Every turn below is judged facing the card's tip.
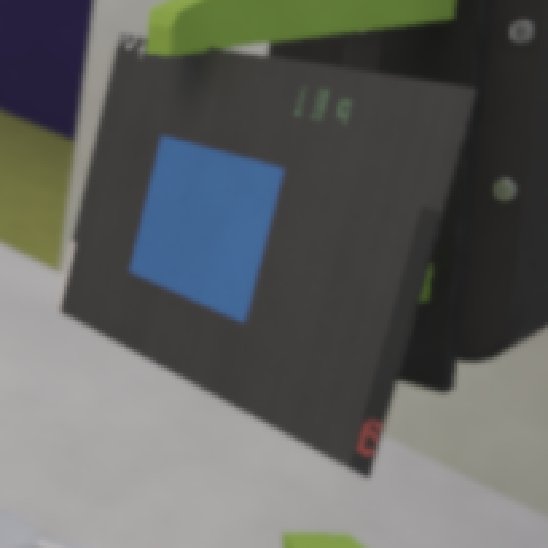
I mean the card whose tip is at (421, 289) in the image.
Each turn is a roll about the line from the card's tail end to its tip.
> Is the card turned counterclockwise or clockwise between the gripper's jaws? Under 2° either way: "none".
clockwise
